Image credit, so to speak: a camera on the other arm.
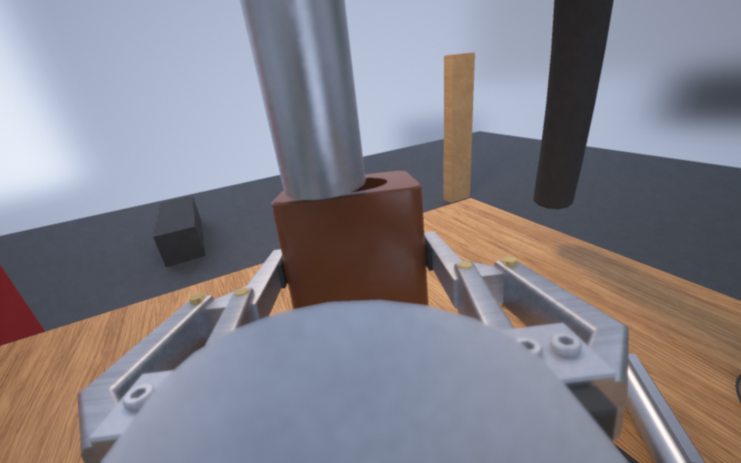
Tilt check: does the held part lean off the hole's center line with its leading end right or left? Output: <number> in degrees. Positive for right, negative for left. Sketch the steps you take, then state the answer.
Leading end at (325, 184)
50 mm back along its center line: (299, 37)
If it were straight, that would be at (303, 40)
The difference has a component of 2.4 px left
At about 3.02 px/mm, that's 2.4 / 3.02 = 0.8 mm
Its rear end leans asin(0.8 / 50) = 1° that way, so its leading end points right
Answer: +1

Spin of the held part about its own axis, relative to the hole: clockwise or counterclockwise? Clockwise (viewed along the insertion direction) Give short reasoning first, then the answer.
Across its leading end, its midline runs from (285, 194) to (361, 175)
Matched to the hole, that would run from (285, 189) to (365, 179)
So it's rolled about 22° counterclockwise
Answer: Counterclockwise

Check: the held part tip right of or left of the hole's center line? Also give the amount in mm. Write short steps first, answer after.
Leading end at (325, 184), hole at (350, 184)
Gap along the axis ≈ 4.7 mm
Pushed straight in, it lands at (326, 196)
Its miss has a component of 25.1 px left
Scale that way ≈ 2.38 px/mm
Offset = 25.1 / 2.38 = 10.5 mm
Answer: 10.5 mm left

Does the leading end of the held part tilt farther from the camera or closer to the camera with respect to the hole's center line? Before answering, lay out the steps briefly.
Leading end at (325, 184)
50 mm back along its center line: (299, 37)
If it were straight, that would be at (303, 40)
The difference has a component of 5.4 px closer to the camera
At about 0.77 px/mm, that's 5.4 / 0.77 = 7.0 mm
Its rear end leans asin(7.0 / 50) = 8° that way, so its leading end points farther from the camera
Answer: Farther

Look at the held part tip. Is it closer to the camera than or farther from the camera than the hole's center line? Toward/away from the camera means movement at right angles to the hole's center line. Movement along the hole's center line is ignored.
Closer

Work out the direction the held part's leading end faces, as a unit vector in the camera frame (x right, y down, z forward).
[0.11, 0.89, 0.44]

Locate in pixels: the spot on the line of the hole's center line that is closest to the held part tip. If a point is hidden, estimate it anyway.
(349, 174)
